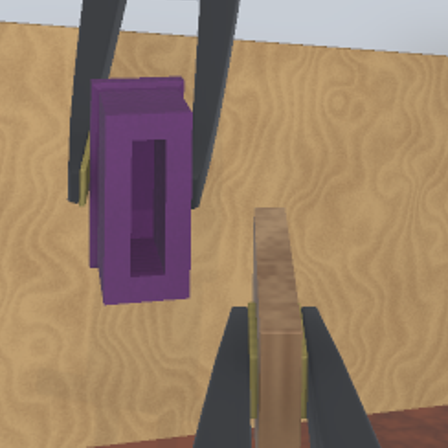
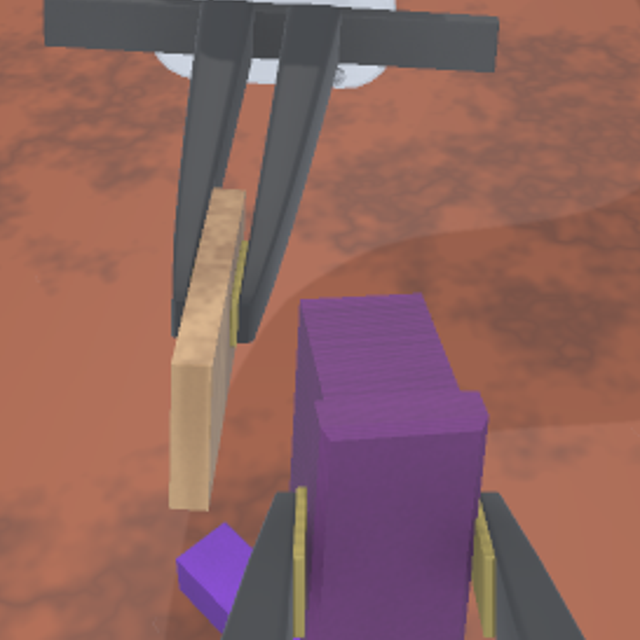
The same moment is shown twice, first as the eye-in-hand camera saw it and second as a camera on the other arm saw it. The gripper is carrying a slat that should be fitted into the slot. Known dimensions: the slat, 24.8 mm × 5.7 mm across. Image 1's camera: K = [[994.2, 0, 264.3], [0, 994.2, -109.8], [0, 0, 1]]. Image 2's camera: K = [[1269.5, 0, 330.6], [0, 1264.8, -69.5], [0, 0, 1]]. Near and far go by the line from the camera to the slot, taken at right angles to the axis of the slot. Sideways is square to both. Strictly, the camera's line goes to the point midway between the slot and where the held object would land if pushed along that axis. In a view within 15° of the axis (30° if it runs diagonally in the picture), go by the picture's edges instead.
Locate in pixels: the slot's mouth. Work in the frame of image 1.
x=148, y=208
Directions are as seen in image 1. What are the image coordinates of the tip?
x=268, y=274
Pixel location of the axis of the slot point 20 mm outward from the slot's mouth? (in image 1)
x=161, y=247
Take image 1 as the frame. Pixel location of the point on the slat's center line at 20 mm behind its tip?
x=272, y=324
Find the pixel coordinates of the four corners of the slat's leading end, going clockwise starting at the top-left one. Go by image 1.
x=253, y=207, x=285, y=207, x=282, y=341, x=251, y=341
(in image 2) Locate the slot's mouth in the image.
x=353, y=408
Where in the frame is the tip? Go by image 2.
x=190, y=439
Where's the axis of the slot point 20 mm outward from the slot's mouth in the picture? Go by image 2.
x=329, y=319
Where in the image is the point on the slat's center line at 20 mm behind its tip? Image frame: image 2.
x=207, y=351
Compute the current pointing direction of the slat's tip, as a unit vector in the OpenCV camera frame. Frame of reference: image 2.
[-0.03, 0.30, -0.95]
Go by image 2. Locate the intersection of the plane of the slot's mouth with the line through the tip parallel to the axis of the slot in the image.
x=193, y=484
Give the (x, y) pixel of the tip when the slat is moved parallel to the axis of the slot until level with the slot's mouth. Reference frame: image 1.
x=258, y=256
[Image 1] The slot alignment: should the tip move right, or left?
left
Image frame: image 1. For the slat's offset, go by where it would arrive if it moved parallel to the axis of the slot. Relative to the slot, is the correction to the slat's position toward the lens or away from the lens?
Toward the lens
